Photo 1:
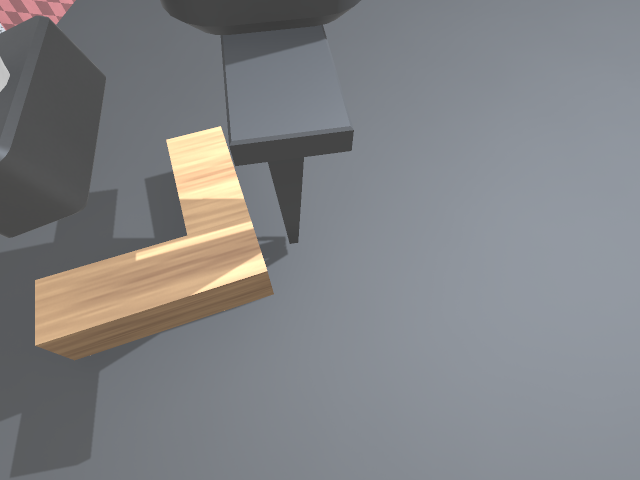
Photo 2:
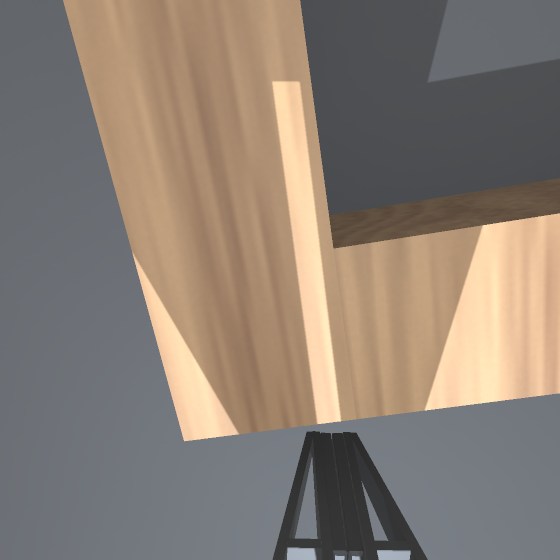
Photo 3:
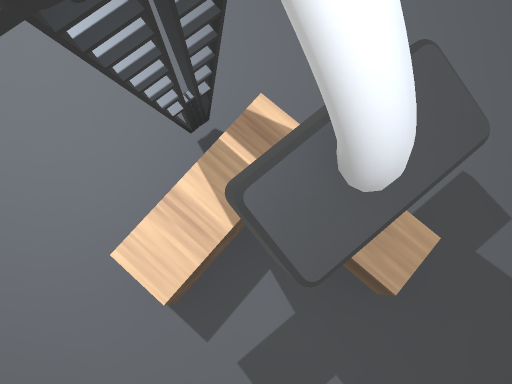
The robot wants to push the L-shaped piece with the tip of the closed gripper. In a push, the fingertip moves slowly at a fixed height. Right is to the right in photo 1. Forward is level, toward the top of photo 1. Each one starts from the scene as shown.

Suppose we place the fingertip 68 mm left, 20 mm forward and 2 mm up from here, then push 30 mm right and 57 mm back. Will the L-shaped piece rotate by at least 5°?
No.

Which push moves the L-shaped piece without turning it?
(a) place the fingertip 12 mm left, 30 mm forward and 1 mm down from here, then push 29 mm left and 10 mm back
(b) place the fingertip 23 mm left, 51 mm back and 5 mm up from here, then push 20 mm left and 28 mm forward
(b)

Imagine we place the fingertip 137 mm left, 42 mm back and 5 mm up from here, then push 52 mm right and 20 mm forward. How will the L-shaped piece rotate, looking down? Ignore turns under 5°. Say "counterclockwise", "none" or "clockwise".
none

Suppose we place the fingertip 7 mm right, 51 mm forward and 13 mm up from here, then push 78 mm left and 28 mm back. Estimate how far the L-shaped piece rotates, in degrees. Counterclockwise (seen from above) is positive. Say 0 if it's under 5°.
31

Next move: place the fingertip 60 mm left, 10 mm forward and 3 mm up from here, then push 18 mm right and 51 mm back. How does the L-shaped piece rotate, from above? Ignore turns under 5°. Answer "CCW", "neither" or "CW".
neither

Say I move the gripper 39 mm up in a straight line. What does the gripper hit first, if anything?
Nothing
